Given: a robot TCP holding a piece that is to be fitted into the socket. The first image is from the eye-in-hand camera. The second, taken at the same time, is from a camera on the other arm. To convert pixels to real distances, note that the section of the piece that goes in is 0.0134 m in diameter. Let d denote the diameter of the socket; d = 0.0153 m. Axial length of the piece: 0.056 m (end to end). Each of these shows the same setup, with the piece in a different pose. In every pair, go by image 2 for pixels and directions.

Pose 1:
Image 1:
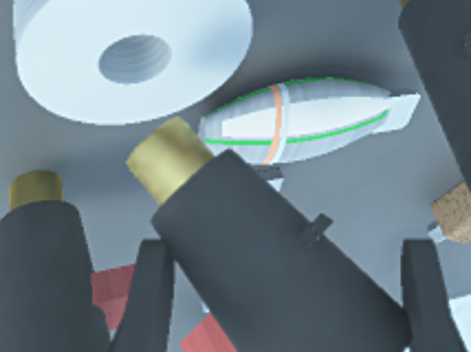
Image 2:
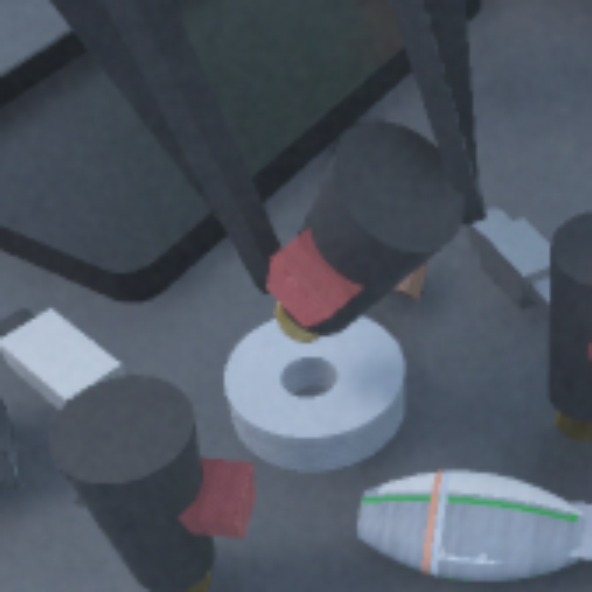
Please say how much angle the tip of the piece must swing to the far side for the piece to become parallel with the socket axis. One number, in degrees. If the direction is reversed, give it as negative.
-24
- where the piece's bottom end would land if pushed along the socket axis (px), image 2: (308, 378)

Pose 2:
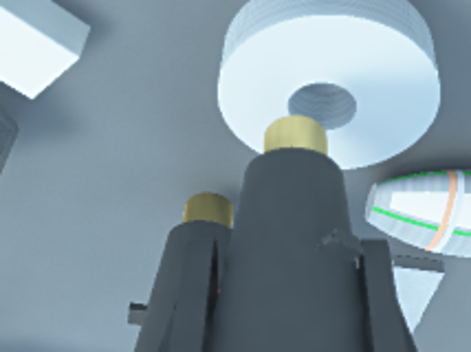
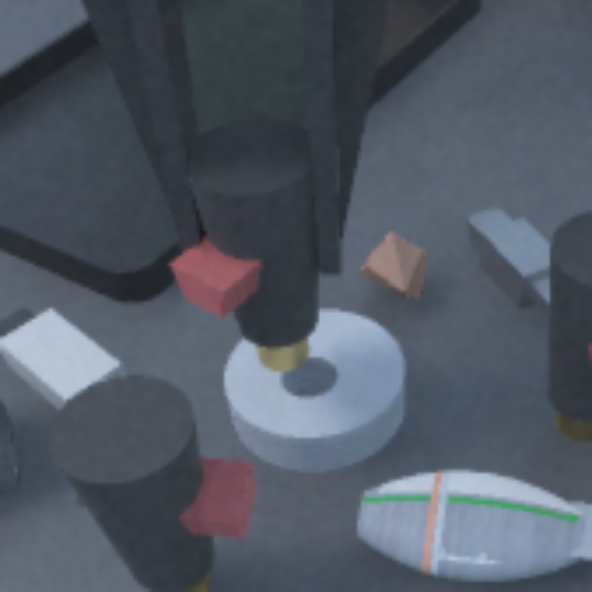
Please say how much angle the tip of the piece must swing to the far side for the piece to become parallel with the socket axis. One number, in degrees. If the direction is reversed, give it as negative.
0
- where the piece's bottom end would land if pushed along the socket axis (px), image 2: (288, 377)

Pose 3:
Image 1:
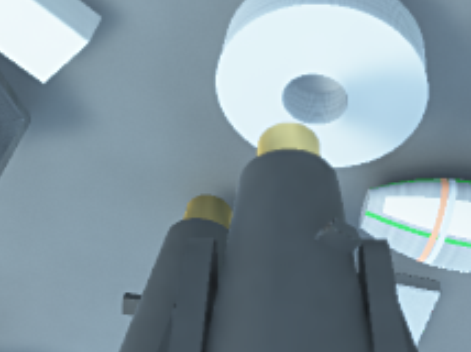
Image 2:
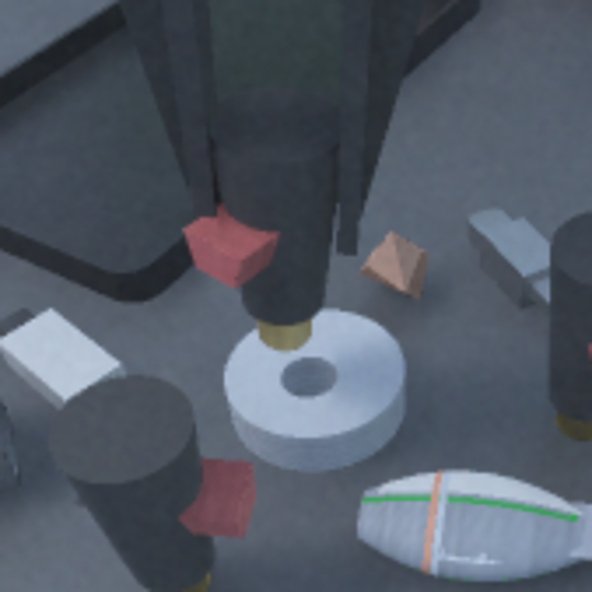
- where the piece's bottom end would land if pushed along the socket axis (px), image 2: (291, 376)

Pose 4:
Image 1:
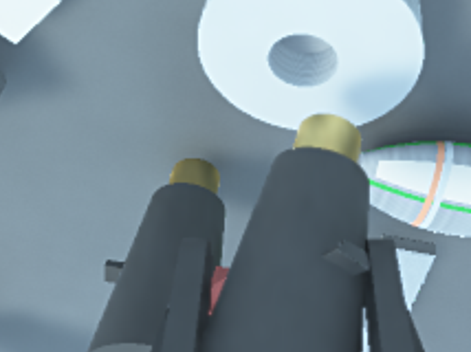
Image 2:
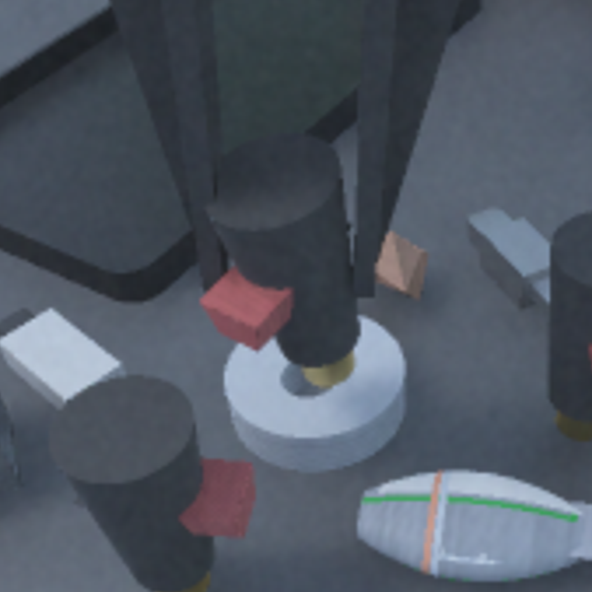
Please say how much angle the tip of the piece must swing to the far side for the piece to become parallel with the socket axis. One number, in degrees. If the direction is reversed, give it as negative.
-4
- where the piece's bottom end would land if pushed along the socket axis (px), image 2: (333, 400)
